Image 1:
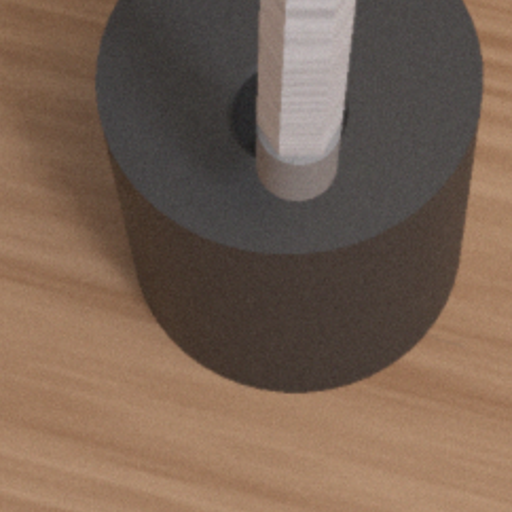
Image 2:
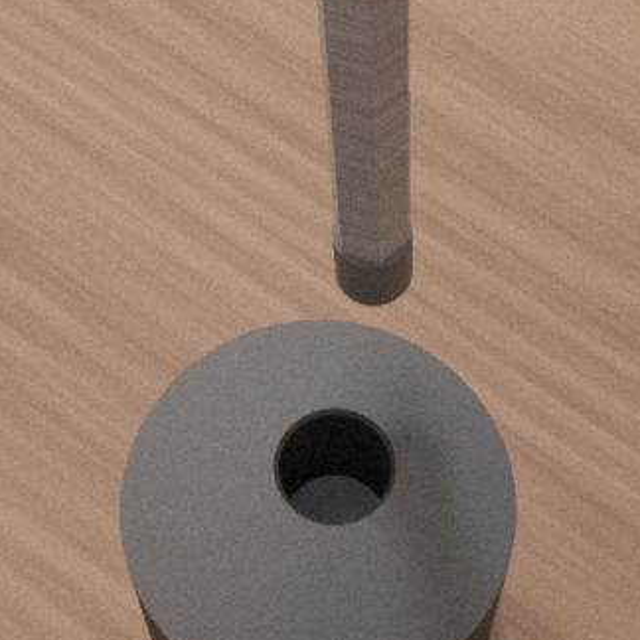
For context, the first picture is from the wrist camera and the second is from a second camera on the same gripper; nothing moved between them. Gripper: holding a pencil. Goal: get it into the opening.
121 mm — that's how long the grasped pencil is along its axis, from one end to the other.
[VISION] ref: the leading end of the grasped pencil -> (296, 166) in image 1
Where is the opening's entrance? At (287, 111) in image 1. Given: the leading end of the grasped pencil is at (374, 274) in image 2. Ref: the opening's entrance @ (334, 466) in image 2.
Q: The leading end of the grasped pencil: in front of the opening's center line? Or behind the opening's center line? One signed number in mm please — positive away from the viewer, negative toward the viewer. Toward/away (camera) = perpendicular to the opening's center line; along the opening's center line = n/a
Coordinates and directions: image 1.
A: -16.9
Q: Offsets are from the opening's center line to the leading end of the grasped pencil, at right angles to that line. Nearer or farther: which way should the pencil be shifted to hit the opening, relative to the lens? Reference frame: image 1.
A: Farther
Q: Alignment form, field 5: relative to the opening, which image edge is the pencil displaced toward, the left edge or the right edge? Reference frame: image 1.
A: Right edge
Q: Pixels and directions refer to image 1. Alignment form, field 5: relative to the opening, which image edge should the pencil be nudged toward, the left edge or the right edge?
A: Left edge
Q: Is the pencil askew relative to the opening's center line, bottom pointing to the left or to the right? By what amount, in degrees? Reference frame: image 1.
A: Left, 2°
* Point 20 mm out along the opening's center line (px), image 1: (284, 36)
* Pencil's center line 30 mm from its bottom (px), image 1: (304, 47)
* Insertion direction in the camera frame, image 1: [0.00, 0.41, 0.91]
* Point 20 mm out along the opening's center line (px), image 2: (334, 409)
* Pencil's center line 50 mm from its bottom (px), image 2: (364, 47)
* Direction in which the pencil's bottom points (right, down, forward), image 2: [0.03, 0.47, 0.88]
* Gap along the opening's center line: 21.1 mm
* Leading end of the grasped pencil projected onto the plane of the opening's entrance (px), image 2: (371, 342)
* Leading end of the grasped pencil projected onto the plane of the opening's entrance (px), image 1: (299, 238)
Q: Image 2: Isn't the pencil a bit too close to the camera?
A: No
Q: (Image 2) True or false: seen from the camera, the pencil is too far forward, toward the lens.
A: False
